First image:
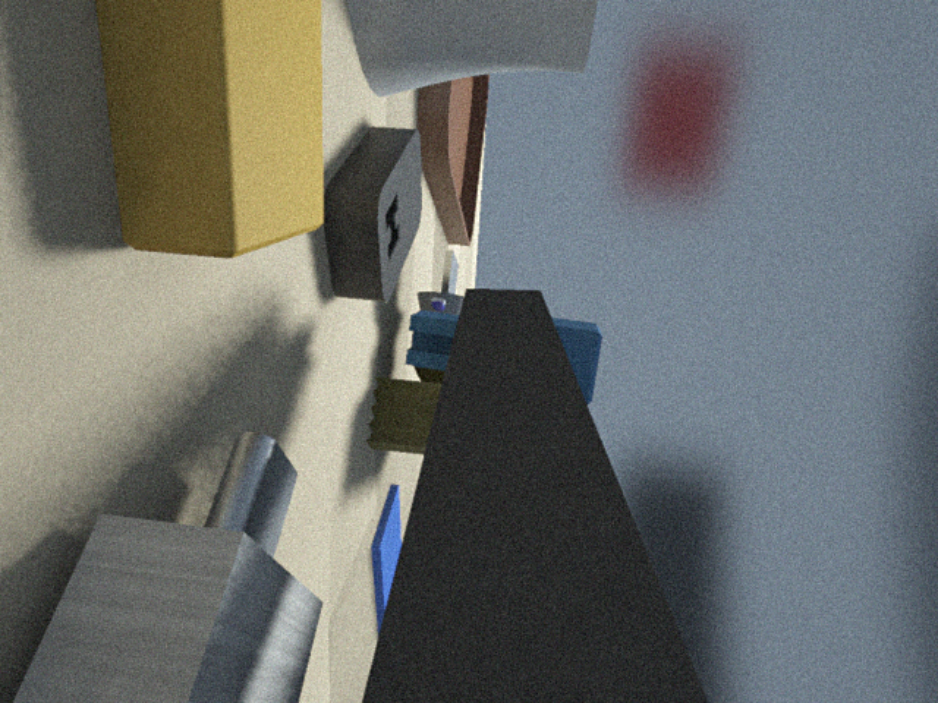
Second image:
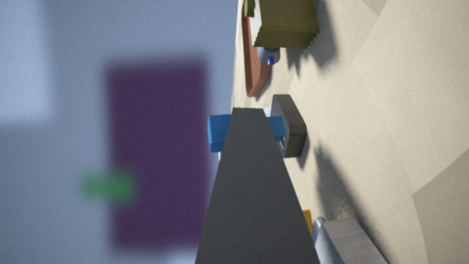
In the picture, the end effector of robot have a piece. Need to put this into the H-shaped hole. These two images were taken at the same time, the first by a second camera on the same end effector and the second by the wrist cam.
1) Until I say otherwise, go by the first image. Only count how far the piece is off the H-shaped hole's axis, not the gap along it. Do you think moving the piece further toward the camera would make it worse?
Yes

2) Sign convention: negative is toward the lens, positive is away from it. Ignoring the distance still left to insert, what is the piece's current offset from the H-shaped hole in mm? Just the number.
-3.2

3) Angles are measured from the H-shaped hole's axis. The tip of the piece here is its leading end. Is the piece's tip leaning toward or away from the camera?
It's leaning away from the camera.

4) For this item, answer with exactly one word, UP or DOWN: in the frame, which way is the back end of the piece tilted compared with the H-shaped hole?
DOWN

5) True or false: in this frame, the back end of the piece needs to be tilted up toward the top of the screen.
True

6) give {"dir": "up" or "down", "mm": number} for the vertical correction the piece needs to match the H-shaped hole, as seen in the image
{"dir": "up", "mm": 27.7}

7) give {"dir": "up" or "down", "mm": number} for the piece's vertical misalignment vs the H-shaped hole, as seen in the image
{"dir": "down", "mm": 27.7}

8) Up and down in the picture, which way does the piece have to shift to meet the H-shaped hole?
Up
